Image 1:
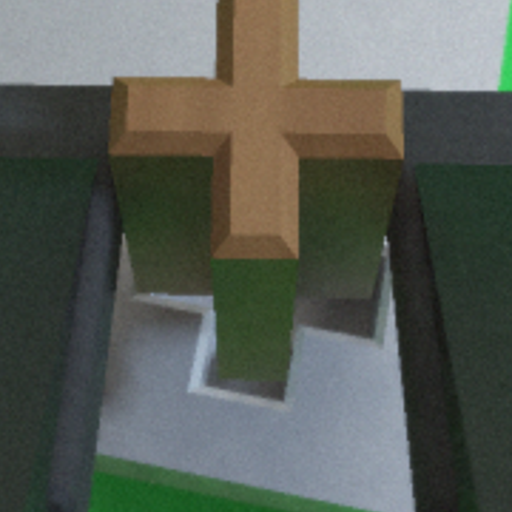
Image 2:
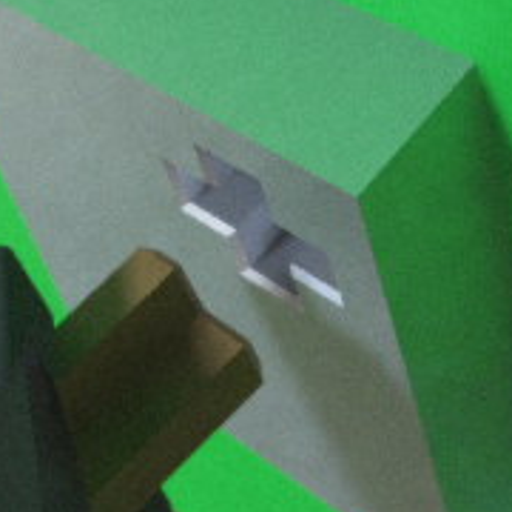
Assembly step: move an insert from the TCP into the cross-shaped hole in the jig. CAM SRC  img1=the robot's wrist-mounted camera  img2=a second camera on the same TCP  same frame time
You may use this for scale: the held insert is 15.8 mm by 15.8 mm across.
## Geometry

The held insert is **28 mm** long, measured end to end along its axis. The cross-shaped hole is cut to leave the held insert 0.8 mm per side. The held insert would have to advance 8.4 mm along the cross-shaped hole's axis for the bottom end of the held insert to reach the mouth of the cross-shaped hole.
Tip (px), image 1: (254, 268)
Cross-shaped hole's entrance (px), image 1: (264, 273)
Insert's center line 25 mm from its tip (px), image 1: (256, 131)
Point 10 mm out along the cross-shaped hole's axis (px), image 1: (266, 242)
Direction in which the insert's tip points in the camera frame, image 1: [0.02, 0.47, 0.88]
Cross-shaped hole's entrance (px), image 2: (249, 229)
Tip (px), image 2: (201, 312)
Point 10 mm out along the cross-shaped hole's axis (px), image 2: (173, 313)
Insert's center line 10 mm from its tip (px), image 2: (114, 396)
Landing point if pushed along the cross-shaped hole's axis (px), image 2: (264, 241)
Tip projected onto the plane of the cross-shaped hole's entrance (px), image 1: (253, 292)
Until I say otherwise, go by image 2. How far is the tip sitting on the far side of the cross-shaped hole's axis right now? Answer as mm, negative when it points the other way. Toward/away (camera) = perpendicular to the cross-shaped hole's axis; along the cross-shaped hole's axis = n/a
-0.4
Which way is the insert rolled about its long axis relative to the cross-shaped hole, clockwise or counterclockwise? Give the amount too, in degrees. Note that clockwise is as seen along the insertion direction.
Counterclockwise, 10°
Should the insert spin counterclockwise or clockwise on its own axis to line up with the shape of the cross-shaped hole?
Clockwise
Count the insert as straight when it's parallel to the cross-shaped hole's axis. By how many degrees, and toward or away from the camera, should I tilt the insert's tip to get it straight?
4 degrees, away from the camera.
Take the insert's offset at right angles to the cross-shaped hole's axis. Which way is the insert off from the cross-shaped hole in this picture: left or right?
right
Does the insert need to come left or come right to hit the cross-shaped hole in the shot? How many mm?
Left, 1.6 mm
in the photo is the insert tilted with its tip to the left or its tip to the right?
right
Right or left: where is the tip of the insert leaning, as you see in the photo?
right
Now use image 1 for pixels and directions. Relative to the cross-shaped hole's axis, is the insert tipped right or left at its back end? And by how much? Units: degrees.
0°
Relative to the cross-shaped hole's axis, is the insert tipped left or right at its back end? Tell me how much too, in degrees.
0°
